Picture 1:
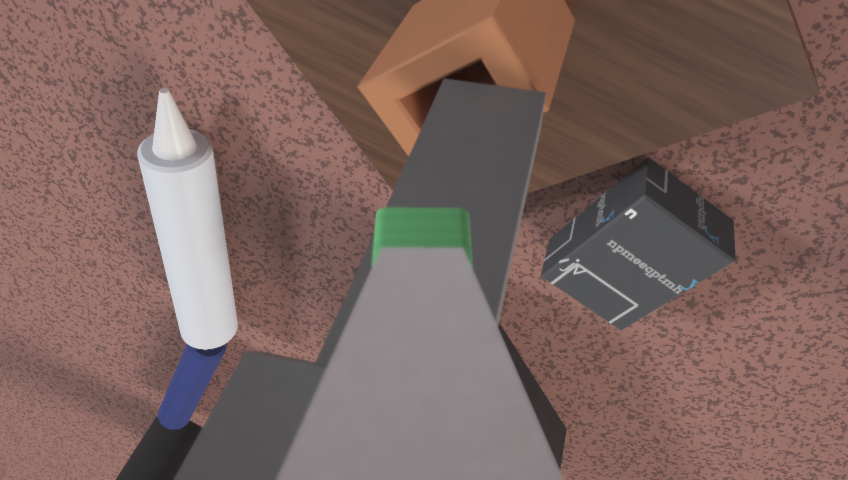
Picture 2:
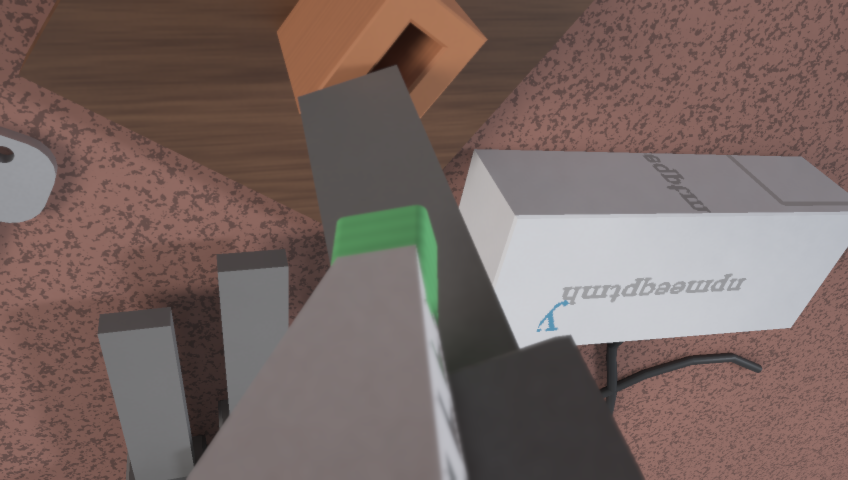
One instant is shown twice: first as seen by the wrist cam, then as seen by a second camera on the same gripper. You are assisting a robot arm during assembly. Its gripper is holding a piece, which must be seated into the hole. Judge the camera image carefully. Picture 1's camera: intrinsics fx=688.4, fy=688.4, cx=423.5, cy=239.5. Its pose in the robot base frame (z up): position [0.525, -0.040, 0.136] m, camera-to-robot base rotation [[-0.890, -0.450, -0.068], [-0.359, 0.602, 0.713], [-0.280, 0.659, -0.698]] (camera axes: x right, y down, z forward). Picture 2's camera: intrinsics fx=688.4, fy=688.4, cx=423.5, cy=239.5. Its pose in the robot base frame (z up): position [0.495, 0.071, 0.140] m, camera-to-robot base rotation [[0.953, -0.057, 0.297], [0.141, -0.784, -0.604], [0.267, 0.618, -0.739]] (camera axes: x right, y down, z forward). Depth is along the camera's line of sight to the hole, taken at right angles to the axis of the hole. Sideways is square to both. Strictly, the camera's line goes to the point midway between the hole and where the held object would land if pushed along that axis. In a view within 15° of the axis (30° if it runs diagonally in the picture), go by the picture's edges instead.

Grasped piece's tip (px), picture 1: (492, 103)
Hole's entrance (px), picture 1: (449, 99)
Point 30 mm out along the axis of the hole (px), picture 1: (391, 217)
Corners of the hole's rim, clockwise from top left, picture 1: (397, 101), (480, 61), (503, 97), (421, 133)
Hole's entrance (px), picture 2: (394, 77)
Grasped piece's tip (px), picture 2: (353, 98)
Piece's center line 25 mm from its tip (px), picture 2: (383, 194)
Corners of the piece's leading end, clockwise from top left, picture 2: (297, 97), (396, 64), (406, 100), (311, 131)
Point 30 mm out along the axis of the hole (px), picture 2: (450, 183)
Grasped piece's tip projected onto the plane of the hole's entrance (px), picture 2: (352, 96)
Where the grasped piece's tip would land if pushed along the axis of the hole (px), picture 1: (493, 102)

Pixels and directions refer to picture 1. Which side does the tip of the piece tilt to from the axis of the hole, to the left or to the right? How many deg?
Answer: Left, 2 degrees

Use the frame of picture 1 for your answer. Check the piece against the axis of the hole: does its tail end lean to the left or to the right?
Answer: Right

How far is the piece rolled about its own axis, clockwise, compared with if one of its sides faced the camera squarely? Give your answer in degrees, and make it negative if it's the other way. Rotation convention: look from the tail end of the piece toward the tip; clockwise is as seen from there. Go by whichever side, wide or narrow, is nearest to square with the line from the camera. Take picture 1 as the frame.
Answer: -11

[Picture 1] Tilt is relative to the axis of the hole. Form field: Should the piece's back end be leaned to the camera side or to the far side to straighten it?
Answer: The back end should be leaned 2° to the far side.

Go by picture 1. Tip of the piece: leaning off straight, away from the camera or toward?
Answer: Away

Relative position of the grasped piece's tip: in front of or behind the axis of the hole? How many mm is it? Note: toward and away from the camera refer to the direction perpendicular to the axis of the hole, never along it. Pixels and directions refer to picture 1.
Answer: In front, 3 mm

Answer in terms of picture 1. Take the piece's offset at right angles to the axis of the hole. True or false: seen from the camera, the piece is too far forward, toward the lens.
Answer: True

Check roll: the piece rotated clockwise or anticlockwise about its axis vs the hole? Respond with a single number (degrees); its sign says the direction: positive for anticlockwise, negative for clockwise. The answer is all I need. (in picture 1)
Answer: -35

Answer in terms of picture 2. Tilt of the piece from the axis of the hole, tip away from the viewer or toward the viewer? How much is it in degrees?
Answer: Toward, 1 degree

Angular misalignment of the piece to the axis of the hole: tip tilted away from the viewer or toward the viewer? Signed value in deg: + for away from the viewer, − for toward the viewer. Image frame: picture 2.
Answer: -1
